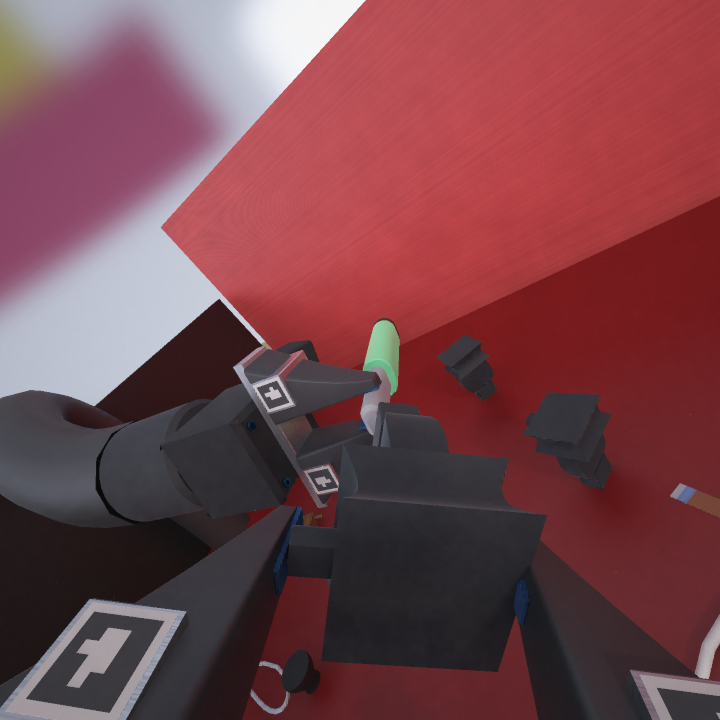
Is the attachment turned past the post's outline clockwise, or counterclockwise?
clockwise
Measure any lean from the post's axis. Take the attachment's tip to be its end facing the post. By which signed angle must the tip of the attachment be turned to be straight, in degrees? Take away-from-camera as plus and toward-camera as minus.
-3°
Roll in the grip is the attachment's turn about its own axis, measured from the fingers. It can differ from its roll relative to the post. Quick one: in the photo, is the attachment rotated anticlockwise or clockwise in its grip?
It's rotated clockwise in its grip.
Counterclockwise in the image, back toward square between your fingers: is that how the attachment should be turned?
Yes
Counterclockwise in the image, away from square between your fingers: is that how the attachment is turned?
No
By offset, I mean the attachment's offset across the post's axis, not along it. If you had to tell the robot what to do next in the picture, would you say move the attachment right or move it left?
I'd say move it left.
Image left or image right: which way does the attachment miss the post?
Image right
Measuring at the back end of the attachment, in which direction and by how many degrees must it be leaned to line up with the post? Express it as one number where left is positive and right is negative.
+6°
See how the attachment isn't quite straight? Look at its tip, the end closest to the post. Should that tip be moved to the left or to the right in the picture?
Right
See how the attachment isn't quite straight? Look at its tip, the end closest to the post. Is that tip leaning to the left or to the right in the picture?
Left
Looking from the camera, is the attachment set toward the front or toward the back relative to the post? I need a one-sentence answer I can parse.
It is set toward the front.
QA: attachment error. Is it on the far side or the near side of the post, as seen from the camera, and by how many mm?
Near side, 8.9 mm
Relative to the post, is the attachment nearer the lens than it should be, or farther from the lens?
Nearer
